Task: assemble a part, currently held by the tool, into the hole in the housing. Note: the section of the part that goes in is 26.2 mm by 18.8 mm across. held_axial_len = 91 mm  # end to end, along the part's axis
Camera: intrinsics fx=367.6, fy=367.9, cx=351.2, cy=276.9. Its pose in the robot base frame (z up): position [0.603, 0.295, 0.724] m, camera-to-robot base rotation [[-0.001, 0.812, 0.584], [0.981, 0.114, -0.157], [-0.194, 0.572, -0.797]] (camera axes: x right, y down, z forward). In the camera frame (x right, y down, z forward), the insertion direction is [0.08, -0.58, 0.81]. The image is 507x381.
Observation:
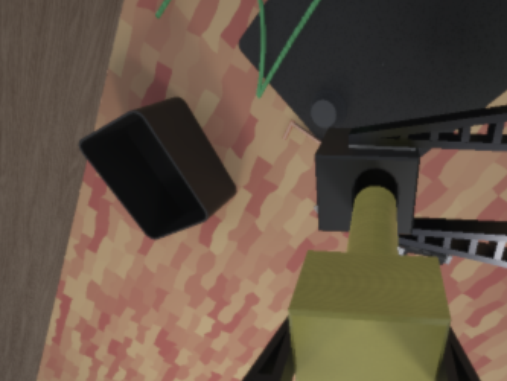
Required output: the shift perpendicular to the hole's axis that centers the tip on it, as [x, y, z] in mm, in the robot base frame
[-2.4, -0.1, 0.0]

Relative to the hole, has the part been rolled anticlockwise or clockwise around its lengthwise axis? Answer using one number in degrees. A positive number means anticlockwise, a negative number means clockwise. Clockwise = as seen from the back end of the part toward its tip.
-1

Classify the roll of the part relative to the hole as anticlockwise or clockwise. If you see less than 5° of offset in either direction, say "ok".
ok

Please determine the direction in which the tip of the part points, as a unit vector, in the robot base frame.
[0.01, -0.12, -0.99]

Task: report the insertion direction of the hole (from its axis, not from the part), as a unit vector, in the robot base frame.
[0.01, -0.12, -0.99]

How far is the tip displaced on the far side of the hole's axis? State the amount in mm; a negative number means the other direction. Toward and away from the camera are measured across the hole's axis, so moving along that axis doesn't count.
2.4

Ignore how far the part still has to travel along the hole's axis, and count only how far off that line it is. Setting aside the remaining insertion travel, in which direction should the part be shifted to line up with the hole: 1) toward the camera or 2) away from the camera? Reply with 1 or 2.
1

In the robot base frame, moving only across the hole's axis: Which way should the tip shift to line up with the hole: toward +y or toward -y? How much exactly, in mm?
0.1 mm -y
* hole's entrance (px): [375, 198]
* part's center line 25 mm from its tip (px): [372, 241]
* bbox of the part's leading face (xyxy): [353, 186, 396, 239]
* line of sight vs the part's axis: 25°
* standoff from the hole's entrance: 12.0 mm
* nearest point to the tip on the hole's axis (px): [374, 209]
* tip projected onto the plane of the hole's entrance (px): [375, 203]
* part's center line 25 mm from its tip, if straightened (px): [372, 241]
